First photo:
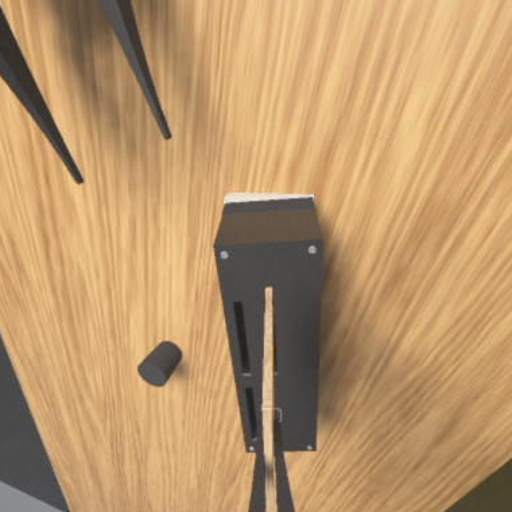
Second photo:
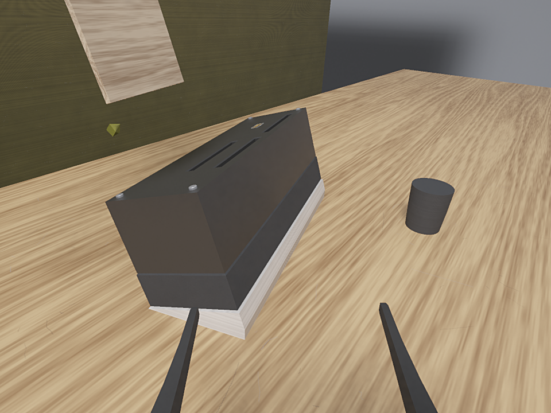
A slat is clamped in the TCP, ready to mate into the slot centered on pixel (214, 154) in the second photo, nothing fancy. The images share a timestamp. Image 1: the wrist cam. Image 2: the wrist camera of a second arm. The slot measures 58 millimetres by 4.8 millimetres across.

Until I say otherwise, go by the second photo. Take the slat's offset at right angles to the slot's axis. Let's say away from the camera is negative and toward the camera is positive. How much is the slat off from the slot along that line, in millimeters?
+29 mm
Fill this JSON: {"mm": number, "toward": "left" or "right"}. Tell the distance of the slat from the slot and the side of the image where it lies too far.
{"mm": 23, "toward": "left"}
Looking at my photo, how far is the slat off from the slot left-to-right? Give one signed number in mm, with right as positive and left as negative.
-23 mm
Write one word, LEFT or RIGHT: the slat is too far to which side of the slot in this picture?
LEFT
